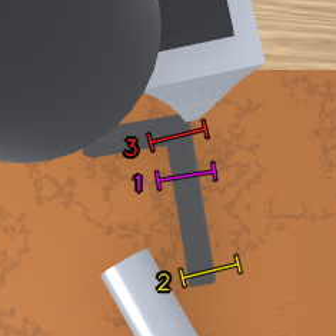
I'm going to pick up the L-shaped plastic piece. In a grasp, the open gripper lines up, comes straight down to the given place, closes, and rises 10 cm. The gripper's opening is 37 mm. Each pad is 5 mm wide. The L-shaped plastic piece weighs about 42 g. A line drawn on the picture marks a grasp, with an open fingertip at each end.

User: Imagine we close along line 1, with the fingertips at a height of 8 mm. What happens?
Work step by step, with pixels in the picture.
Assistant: Open fingertips: (158, 180) and (214, 171)
Way in: clear.
The fingers overlap it by 12 mm from their tips.
Width at the pads: 14 mm
Once gripped, the pads press on it head-on.
Weight: about 42 g
Center of mass: (168, 179), 12 mm horizontally from the middle of where it's gripped
The pads can hold that.
Answer: It's held firmly, and lifts cleanly.
